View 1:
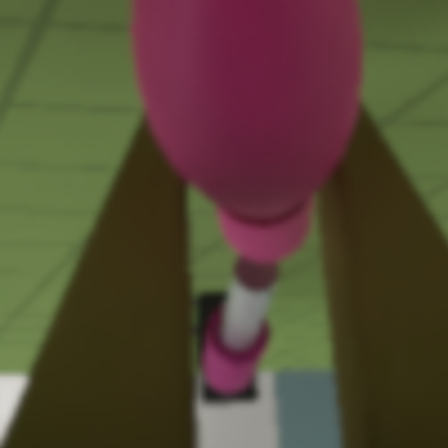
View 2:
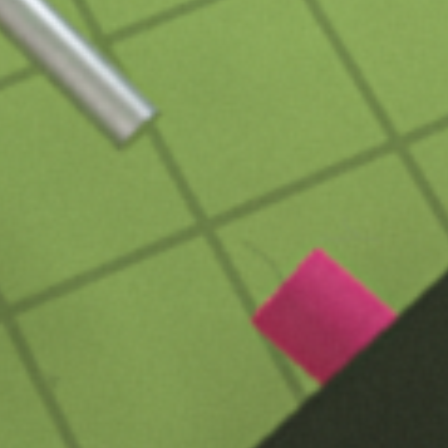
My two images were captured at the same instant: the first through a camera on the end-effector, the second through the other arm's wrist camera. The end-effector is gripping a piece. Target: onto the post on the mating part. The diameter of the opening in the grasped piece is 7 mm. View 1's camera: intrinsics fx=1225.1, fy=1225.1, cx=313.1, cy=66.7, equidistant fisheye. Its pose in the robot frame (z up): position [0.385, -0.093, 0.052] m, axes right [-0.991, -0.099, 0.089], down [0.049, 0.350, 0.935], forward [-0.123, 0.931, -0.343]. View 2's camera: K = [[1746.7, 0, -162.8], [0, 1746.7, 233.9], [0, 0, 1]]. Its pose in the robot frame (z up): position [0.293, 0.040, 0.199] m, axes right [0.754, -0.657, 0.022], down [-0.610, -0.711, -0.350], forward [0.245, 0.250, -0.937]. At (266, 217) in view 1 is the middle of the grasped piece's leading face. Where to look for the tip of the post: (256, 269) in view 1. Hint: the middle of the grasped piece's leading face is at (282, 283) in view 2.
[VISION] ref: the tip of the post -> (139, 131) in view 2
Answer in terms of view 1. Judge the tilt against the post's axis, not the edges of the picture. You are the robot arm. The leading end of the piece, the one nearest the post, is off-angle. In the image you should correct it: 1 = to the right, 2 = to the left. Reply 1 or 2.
2

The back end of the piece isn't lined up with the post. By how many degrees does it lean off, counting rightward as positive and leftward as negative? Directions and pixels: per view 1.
-5°

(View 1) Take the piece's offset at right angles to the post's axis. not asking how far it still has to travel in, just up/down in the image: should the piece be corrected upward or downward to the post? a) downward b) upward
a

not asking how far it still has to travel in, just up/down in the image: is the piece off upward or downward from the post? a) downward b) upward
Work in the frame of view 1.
b

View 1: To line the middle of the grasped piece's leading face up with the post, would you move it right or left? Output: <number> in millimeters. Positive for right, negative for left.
0.1
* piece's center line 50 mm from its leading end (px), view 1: (250, 67)
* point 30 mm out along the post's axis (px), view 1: (271, 219)
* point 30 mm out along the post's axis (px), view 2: (333, 324)
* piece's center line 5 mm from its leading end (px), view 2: (317, 314)
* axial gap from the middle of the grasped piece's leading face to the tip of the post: 23.0 mm
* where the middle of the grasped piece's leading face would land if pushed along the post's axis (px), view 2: (136, 138)
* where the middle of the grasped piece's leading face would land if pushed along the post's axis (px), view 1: (256, 256)

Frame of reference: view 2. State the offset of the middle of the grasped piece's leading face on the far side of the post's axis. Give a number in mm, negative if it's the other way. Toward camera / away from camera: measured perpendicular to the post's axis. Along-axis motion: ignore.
1.7

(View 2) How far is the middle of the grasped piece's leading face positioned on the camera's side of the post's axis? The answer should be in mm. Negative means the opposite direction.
-1.7
